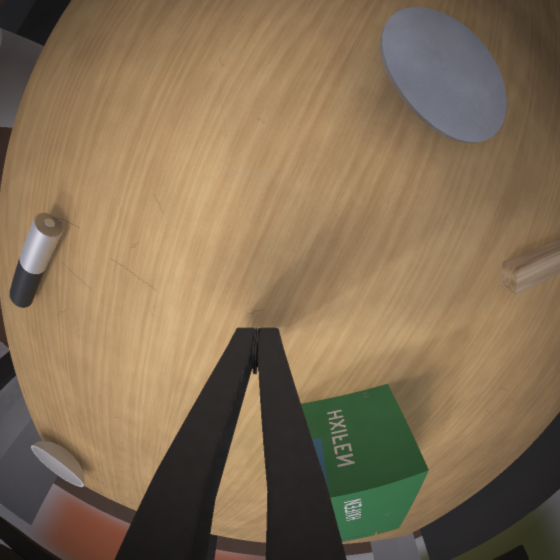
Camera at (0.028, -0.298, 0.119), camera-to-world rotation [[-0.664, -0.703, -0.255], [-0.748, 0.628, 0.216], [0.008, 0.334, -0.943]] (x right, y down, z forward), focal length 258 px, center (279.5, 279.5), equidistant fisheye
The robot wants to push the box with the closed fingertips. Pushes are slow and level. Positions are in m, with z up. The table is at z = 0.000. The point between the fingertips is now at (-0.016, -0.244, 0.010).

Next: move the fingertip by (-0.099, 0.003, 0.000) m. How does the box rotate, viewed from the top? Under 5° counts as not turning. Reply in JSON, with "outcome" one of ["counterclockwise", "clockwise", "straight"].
{"outcome": "clockwise"}

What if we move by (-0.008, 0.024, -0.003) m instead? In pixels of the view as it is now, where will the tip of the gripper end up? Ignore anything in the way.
(236, 367)
